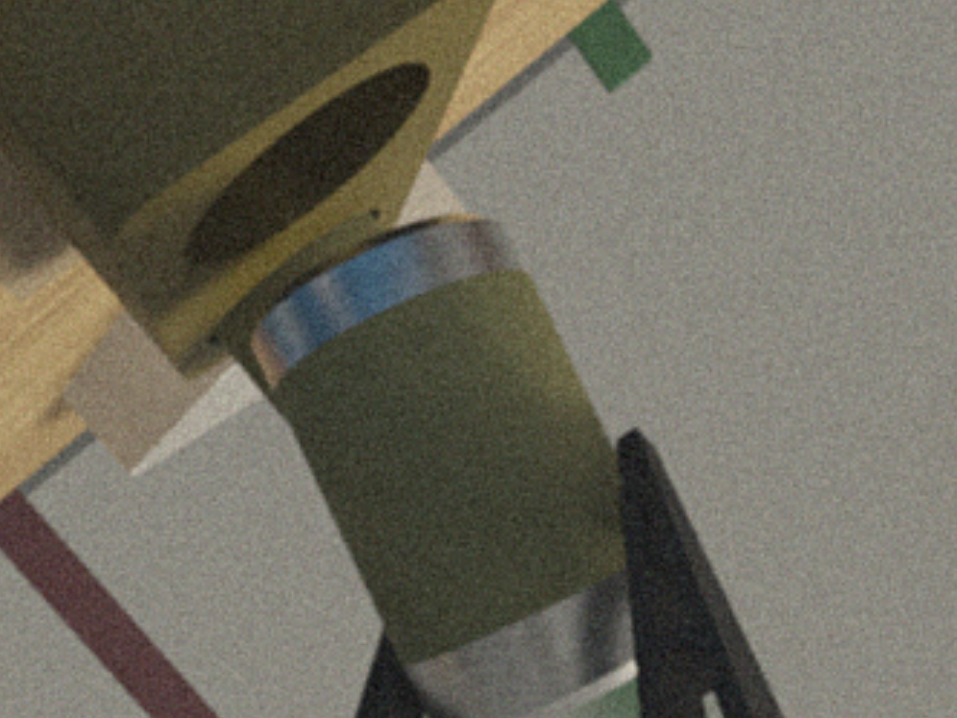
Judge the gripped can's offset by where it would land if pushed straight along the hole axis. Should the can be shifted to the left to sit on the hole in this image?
No

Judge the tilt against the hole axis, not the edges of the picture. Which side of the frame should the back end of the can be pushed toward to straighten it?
Right

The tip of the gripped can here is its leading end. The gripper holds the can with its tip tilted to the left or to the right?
The tip is tilted to the right.

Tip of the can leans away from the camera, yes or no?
Yes

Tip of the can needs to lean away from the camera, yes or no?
No

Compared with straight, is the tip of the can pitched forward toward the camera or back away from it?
The tip is pitched back away from the camera.
